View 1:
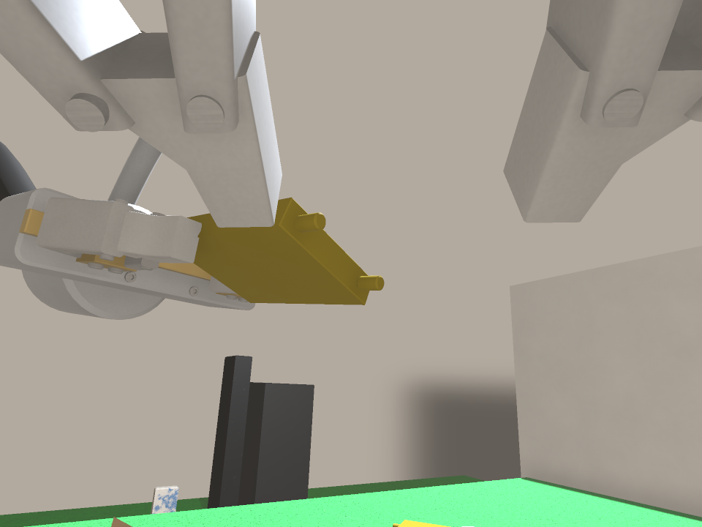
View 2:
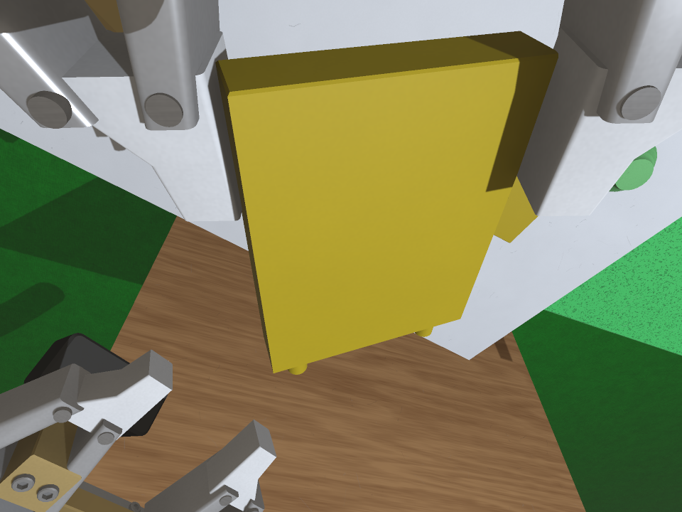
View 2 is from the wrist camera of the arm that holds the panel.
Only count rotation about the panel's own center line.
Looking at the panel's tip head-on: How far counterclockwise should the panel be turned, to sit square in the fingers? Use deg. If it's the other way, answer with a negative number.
19

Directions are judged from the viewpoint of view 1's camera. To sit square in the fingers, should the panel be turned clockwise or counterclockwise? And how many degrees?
Counterclockwise, 19°

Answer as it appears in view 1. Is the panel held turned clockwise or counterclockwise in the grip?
Clockwise
